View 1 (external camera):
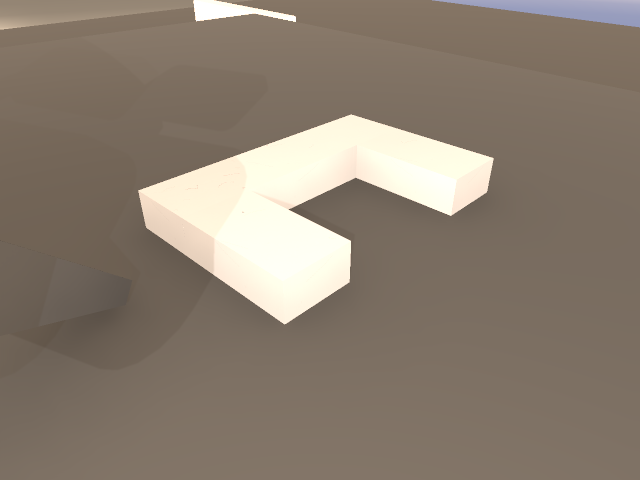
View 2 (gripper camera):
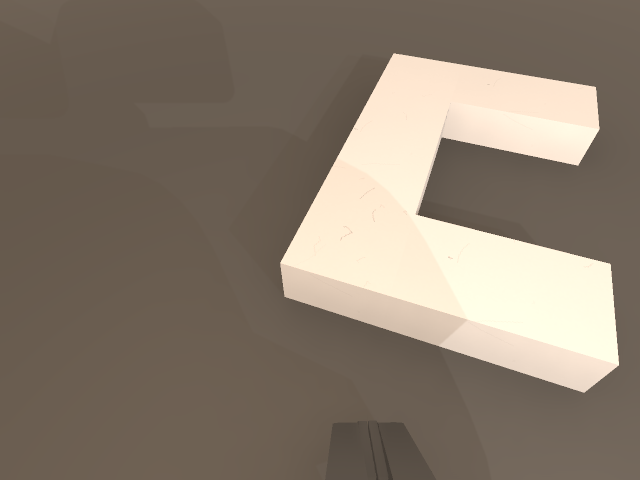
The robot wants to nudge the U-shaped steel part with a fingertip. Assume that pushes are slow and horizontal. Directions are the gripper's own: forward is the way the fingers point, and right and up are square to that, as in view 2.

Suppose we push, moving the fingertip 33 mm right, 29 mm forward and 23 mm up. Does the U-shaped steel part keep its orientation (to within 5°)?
No.

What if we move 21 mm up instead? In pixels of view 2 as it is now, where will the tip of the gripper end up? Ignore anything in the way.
(368, 344)
